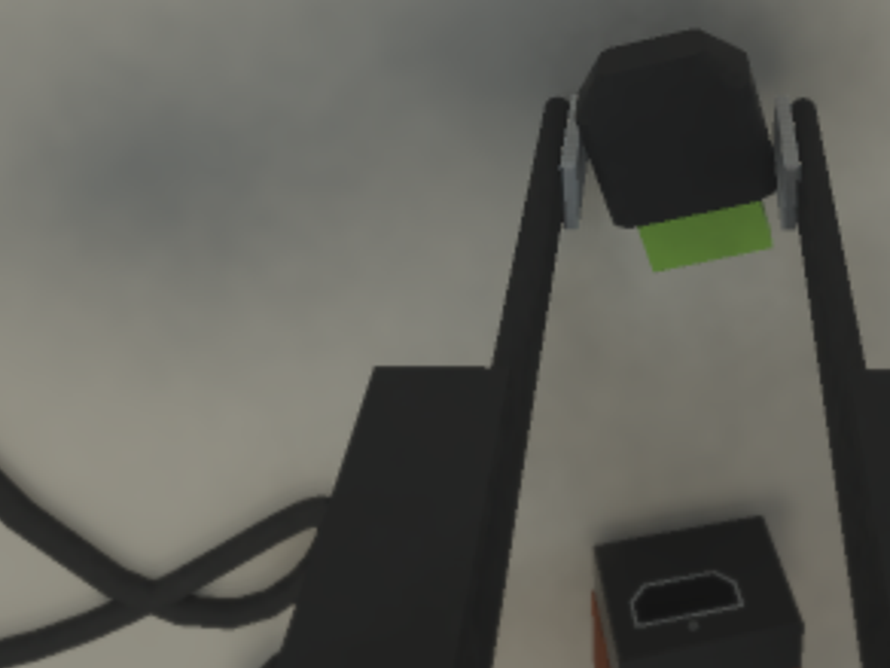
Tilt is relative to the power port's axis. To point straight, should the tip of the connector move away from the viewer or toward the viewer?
toward

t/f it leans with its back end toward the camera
true

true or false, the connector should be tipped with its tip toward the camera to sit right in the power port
true

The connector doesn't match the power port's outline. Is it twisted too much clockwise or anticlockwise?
clockwise

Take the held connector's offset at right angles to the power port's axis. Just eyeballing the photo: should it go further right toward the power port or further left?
It should go further left.

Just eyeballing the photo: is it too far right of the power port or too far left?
It's too far right.

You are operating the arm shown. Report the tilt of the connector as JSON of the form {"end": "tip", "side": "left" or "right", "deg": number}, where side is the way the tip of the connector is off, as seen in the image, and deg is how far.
{"end": "tip", "side": "right", "deg": 15}
